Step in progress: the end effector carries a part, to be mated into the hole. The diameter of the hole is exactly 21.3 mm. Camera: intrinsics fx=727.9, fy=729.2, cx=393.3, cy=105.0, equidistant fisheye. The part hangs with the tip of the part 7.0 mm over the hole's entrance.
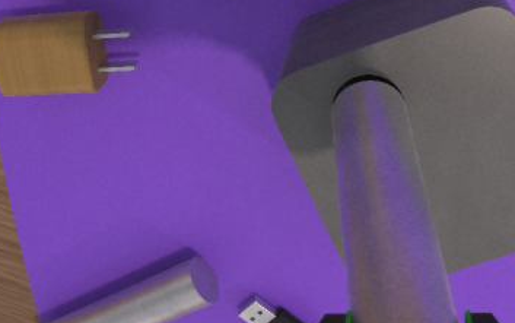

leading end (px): (368, 113)
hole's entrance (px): (368, 109)
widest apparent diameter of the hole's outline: 73 px
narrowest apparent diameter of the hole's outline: 67 px
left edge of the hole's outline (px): (332, 108)
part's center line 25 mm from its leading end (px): (377, 167)
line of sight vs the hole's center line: 24°
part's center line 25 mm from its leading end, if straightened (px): (368, 153)
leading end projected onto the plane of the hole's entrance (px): (368, 103)
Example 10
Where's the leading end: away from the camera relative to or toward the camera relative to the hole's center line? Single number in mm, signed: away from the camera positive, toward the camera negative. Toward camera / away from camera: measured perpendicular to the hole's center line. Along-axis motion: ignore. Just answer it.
-2
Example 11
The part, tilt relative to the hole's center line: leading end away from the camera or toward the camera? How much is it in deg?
toward, 9°
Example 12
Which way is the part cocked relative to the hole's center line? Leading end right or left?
left
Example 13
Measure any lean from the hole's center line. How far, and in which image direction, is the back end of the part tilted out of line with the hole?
5° to the right
